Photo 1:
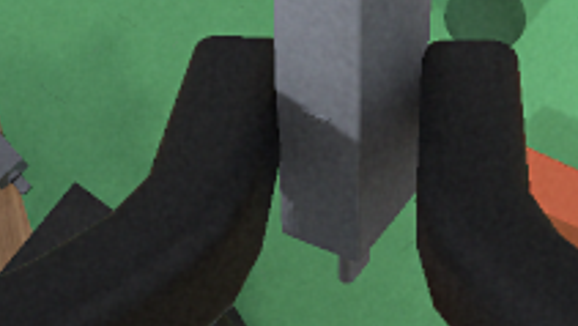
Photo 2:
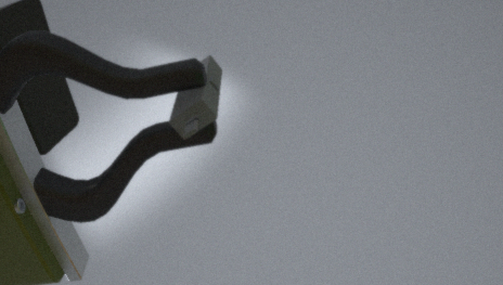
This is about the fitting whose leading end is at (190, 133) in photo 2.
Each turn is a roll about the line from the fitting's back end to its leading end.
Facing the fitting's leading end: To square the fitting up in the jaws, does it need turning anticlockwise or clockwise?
Clockwise

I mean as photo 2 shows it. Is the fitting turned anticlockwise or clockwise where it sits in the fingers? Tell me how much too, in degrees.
Anticlockwise, 25°

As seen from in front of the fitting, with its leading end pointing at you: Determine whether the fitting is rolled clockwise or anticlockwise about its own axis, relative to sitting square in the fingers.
Anticlockwise

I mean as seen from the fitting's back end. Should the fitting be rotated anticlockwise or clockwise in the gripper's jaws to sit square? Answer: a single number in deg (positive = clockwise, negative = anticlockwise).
-25
